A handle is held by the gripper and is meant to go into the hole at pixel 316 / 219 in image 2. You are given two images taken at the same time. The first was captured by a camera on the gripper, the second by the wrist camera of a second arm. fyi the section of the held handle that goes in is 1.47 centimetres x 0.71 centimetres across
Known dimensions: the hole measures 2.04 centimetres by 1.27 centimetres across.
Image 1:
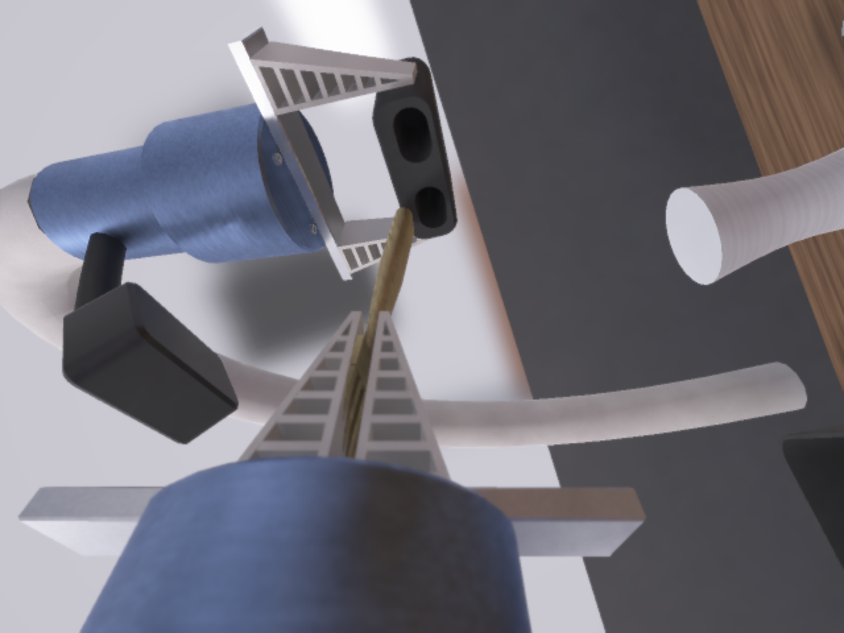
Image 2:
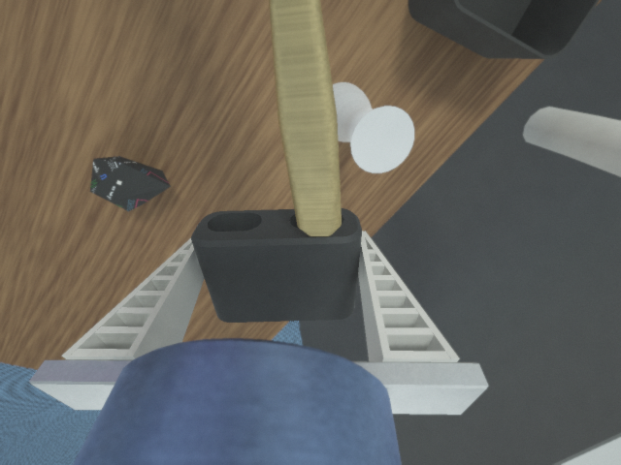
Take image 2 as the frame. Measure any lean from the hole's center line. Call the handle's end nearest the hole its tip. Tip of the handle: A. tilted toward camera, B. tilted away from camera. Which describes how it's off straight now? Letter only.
B
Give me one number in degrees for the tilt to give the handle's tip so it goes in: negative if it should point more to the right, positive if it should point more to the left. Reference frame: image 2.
+4°
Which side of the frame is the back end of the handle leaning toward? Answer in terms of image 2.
Left
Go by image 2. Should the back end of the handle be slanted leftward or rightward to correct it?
It should be slanted rightward.
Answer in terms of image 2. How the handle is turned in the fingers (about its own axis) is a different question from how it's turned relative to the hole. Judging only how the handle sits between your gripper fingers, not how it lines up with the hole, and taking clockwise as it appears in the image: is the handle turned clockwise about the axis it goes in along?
No
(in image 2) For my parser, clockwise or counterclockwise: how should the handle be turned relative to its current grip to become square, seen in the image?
clockwise
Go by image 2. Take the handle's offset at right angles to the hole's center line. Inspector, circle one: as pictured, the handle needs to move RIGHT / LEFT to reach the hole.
Left
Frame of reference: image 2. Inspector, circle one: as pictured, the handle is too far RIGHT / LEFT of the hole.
Right
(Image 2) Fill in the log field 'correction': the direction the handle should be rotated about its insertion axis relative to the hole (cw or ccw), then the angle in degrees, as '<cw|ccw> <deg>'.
ccw 7
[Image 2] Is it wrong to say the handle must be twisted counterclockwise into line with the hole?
No
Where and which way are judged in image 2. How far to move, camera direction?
11 mm away from the camera.
